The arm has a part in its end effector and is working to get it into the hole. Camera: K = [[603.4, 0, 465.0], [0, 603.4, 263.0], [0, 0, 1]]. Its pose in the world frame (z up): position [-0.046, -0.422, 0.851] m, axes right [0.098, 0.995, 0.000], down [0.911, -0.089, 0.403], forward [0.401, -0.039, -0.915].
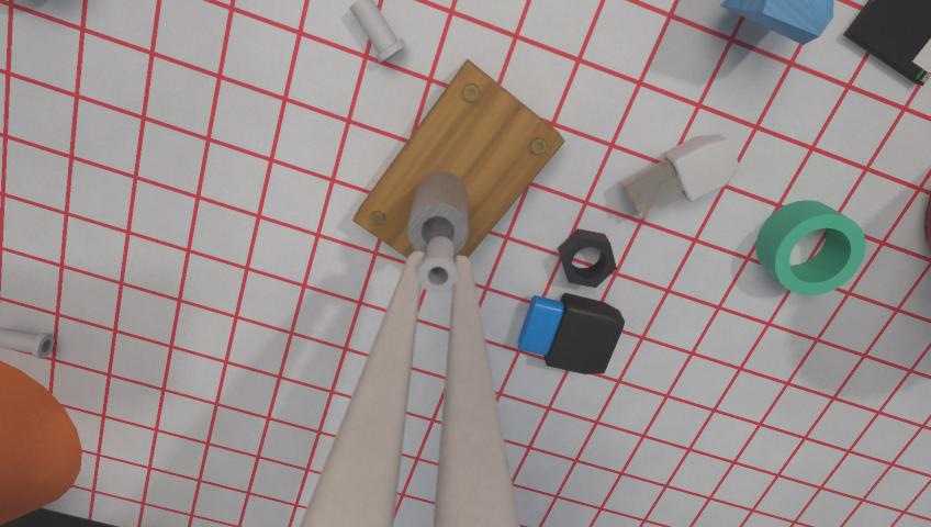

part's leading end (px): [440, 248]
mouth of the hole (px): [437, 232]
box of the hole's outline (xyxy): [421, 216, 454, 247]

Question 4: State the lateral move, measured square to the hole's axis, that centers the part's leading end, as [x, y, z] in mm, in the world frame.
[-4.1, -0.3, 0.0]
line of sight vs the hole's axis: 20.9 deg

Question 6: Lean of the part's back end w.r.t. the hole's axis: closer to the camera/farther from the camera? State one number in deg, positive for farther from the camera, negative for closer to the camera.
0.0

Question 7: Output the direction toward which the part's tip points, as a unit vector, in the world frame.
[0.00, 0.00, -1.00]

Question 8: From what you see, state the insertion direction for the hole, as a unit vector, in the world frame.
[0.00, 0.00, -1.00]
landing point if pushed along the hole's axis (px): [440, 247]

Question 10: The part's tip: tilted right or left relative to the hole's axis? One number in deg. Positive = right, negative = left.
0.0
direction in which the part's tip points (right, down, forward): [0.00, -0.40, 0.92]

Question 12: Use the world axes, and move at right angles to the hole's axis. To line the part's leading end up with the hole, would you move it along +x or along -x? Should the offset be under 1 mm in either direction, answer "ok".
-x
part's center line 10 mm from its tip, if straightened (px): [439, 265]

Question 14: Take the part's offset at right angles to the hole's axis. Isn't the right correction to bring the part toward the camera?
Yes
